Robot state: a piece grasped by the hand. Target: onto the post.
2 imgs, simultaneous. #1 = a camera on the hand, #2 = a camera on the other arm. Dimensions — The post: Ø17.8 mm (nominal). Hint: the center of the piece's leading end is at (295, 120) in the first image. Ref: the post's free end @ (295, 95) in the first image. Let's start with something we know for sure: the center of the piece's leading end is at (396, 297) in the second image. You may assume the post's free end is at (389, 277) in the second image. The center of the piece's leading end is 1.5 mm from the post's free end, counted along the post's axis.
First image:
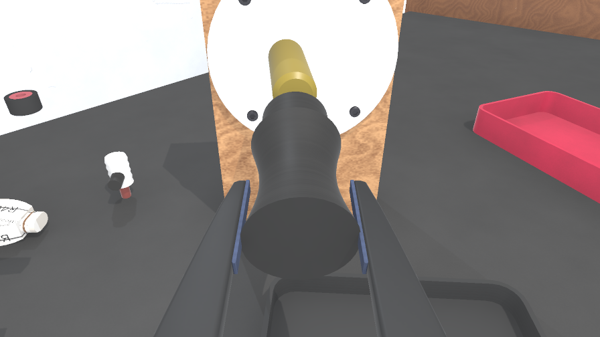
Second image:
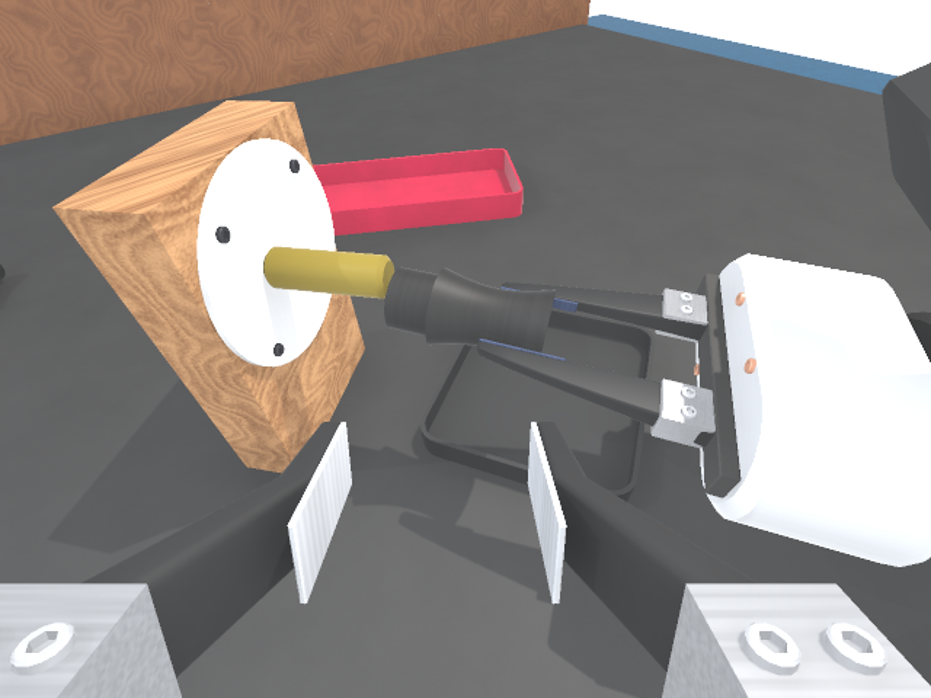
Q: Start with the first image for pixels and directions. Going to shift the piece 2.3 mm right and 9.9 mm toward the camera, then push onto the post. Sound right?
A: No. Swing the piece's rear end 5° right and 4° toward the camera, pivoting on its leading end. Then make that move, and guide it straight on.
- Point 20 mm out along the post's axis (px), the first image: (300, 117)
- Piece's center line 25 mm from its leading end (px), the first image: (296, 157)
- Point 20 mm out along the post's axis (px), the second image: (436, 281)
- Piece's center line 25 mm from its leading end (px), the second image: (452, 309)
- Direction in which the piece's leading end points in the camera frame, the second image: [-0.96, -0.22, 0.16]
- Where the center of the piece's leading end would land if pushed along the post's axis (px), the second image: (392, 297)
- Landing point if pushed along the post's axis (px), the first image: (294, 119)
